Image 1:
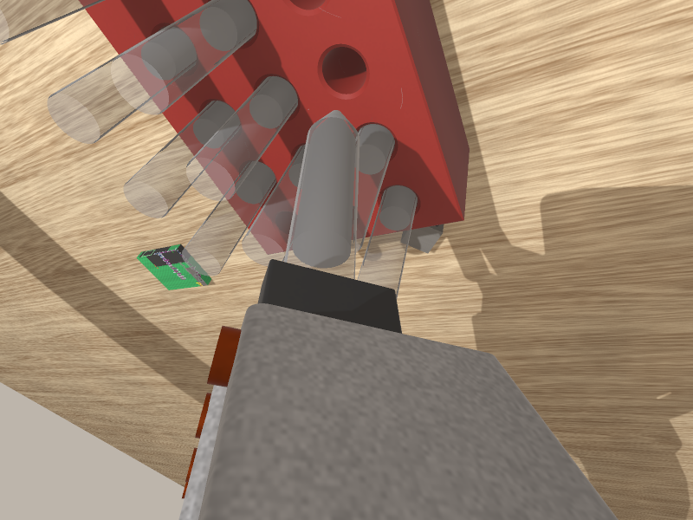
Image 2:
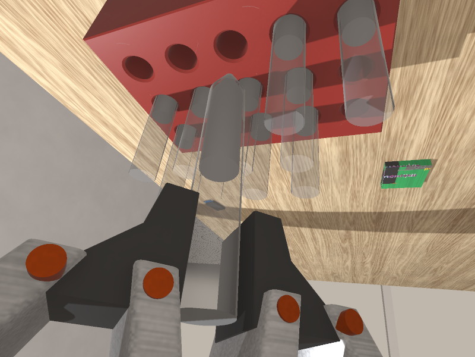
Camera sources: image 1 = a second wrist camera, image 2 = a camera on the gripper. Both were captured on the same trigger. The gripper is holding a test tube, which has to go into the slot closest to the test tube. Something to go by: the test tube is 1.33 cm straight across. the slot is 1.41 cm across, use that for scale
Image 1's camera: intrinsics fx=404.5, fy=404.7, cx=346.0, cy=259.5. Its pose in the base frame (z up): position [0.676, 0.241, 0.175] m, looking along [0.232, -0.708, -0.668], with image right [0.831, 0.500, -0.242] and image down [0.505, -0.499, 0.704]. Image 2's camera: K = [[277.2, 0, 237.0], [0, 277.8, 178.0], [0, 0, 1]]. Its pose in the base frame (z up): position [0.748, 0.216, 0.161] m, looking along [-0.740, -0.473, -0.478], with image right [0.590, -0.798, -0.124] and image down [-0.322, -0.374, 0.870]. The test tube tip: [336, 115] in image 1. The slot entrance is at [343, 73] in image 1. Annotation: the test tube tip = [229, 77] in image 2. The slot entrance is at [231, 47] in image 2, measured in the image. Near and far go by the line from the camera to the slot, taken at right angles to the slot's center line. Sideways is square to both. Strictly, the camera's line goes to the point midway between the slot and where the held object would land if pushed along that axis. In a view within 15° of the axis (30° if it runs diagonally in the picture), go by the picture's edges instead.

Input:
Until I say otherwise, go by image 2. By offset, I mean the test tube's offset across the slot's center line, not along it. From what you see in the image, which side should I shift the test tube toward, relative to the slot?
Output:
The left

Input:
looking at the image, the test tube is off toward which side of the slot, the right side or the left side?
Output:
the right side

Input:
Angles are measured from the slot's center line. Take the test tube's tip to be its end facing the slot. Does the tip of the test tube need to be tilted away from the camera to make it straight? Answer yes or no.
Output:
no

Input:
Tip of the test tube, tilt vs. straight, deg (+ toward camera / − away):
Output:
-11.9°

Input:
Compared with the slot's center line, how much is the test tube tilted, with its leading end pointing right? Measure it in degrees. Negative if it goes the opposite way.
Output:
-2.4

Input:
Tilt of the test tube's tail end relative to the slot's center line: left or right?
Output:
Right

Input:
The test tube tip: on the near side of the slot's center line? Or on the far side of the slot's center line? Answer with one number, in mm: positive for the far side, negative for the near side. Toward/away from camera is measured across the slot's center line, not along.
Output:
-4

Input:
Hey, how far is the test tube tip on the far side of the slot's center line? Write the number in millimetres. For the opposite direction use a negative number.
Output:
-4
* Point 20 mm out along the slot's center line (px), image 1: [325, 102]
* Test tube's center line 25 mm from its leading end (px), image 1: [329, 174]
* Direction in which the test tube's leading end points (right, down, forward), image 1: [0.04, -0.77, 0.64]
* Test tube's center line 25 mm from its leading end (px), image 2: [224, 117]
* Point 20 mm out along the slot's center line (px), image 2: [225, 78]
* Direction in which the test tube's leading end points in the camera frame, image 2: [0.04, -0.77, 0.64]
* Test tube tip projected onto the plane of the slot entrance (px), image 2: [236, 39]
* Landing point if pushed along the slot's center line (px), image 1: [355, 80]
